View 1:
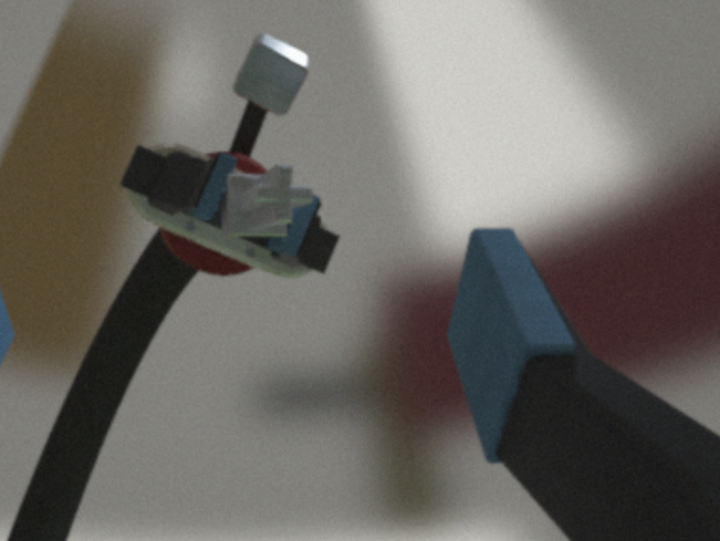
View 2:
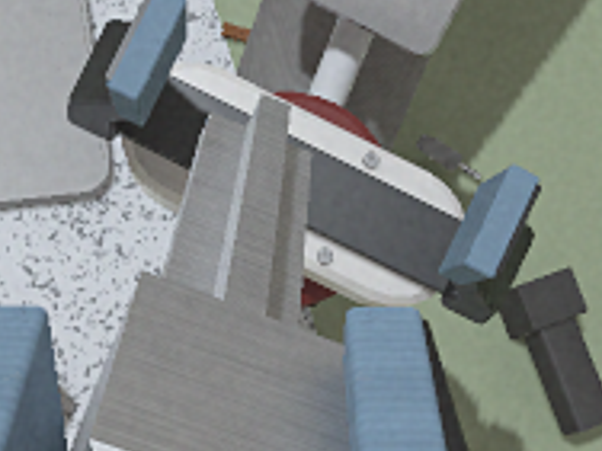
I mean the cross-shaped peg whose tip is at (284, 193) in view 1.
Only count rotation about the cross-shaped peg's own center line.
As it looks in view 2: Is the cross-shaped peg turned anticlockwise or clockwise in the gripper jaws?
clockwise
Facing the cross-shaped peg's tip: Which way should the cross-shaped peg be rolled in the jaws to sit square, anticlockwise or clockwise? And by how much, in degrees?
clockwise, 22.1 deg
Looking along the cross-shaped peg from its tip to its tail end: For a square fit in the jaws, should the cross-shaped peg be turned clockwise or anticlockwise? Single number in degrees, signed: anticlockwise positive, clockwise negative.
-22.1
